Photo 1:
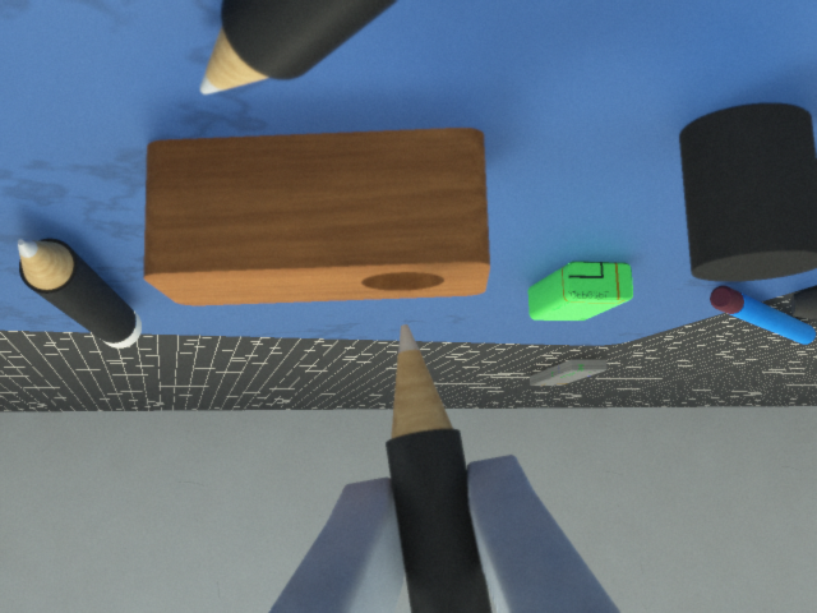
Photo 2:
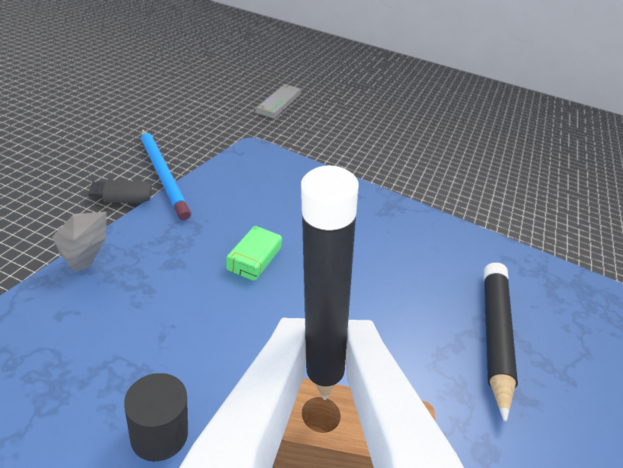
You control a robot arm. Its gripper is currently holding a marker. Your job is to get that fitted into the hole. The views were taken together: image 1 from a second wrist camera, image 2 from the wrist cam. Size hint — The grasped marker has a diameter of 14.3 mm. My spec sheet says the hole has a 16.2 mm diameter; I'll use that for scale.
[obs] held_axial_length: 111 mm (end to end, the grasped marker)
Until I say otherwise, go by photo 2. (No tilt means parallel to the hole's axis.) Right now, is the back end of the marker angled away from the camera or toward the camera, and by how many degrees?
Toward the camera, 7 degrees
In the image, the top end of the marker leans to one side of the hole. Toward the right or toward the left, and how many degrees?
Toward the left, 7°
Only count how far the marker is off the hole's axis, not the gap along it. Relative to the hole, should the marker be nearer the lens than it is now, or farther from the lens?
Nearer
